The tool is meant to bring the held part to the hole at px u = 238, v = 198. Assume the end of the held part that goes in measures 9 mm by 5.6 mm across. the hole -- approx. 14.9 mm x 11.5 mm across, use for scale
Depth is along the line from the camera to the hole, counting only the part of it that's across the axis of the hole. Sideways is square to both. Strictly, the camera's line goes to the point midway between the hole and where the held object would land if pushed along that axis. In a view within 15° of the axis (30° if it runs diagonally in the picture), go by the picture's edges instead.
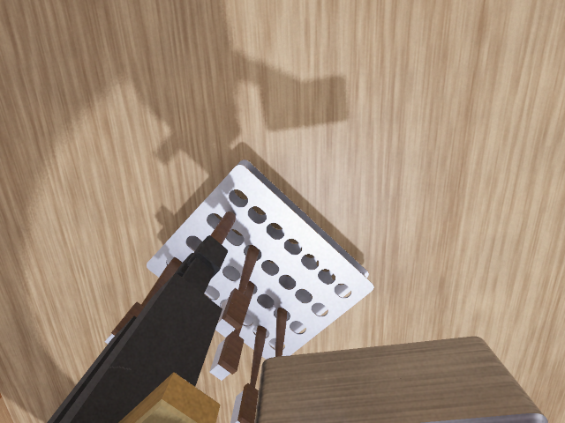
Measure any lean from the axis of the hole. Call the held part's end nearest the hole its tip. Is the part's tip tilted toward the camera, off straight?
Yes.

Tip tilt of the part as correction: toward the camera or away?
As correction, the tip should be tilted 2.0° away from the camera.

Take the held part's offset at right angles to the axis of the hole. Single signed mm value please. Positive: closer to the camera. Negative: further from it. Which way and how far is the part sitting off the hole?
-13.4

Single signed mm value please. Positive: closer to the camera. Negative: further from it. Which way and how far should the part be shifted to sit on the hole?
13.4

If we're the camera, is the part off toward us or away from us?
away from us
